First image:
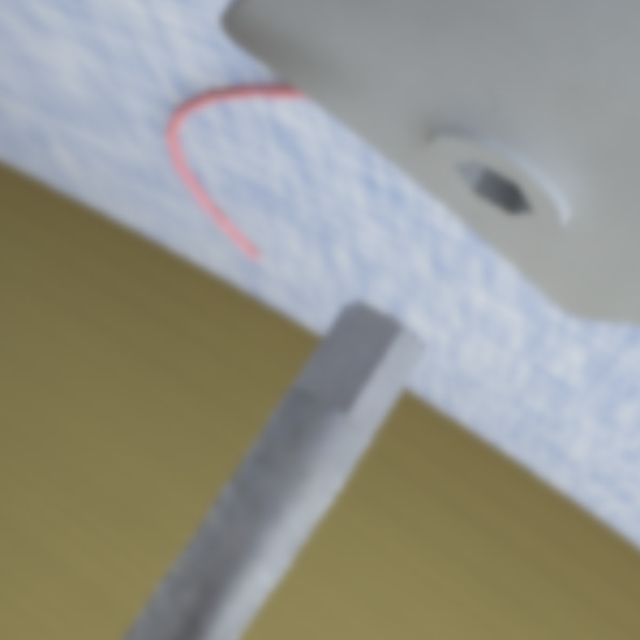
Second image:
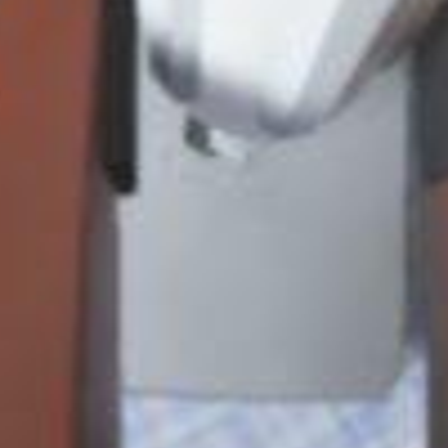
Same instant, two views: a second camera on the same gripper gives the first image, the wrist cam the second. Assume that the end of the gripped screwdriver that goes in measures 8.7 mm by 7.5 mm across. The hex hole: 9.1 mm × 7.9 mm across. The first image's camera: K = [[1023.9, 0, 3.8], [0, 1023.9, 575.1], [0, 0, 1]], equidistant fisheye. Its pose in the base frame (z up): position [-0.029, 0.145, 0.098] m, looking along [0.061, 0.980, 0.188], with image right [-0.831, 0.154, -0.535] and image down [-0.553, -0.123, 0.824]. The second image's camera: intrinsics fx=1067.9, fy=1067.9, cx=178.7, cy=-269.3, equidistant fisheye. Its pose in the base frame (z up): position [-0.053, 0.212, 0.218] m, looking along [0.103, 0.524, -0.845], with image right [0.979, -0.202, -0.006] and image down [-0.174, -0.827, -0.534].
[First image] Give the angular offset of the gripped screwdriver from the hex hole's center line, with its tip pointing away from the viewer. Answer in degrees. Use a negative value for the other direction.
0
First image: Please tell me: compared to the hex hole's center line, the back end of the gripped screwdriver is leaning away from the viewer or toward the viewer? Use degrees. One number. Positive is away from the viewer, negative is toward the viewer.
0
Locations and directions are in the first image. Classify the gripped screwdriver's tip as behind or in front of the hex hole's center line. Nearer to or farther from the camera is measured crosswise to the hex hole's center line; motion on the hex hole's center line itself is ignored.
In front
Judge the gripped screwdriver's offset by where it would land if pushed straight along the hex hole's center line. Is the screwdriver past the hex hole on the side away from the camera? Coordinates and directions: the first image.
No
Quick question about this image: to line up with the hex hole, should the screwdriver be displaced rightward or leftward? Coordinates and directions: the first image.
It should be displaced rightward.
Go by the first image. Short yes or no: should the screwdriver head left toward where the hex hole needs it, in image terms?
No
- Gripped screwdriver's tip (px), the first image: [388, 321]
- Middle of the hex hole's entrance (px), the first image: [494, 188]
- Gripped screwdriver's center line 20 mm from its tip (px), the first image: [270, 504]
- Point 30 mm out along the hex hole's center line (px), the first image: [338, 439]
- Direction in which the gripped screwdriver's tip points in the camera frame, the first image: [0.53, -0.82, -0.19]
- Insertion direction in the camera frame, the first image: [0.53, -0.82, -0.19]
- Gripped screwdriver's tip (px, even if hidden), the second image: [239, 130]
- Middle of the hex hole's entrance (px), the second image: [211, 130]
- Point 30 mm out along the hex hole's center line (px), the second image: [216, 84]
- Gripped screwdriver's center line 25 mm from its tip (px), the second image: [250, 88]
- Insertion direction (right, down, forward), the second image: [0.01, 0.53, 0.85]
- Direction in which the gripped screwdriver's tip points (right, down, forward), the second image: [0.01, 0.53, 0.85]
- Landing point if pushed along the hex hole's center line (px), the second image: [233, 154]
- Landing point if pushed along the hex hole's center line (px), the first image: [486, 162]
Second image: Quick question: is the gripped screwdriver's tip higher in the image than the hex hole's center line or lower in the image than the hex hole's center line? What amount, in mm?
3.7 mm lower
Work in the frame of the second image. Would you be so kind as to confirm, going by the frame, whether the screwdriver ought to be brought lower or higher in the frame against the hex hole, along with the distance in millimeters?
Higher, 3.7 mm
